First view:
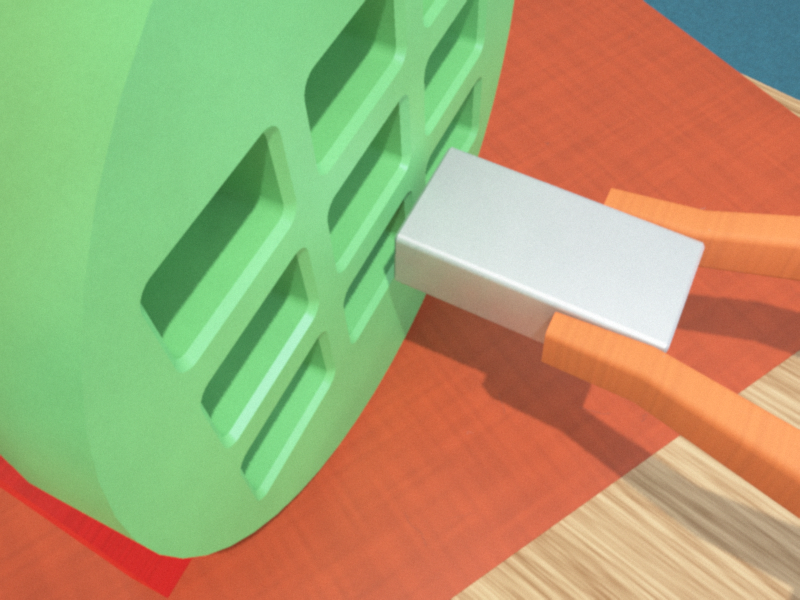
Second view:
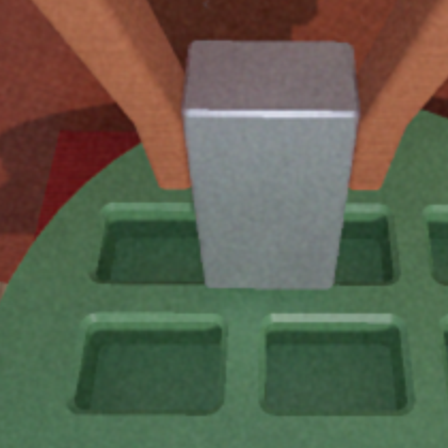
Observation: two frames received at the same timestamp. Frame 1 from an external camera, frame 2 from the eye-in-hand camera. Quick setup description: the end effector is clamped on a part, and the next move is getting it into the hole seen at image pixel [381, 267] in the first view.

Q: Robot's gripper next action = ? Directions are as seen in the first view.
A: Tilt the part's tail end 3° nearer to the camera, pivoting on its tip. Move the part 20 mm toward the bottom of the picture and 5 mm nearer to the camera. Then guide it straight in.
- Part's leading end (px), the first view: x=421, y=212
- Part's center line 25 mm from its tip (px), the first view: x=496, y=243
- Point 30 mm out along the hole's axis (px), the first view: x=472, y=302
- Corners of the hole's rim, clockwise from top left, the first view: x=409, y=193, x=411, y=243, x=354, y=341, x=346, y=296
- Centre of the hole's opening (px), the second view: x=329, y=242
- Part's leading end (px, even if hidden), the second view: x=269, y=255
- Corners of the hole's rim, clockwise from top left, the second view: x=267, y=208, x=387, y=209, x=395, y=279, x=266, y=279
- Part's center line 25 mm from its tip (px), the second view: x=269, y=210
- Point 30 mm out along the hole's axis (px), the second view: x=336, y=194
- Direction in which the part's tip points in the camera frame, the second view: [-0.02, 0.65, 0.76]
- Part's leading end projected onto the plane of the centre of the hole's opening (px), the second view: x=269, y=261
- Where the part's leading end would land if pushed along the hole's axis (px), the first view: x=408, y=208

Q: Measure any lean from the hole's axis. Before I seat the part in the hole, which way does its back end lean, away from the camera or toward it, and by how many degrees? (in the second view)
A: Away from the camera, by 4 degrees.

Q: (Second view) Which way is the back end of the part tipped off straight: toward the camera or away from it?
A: The back end is tipped away from the camera.
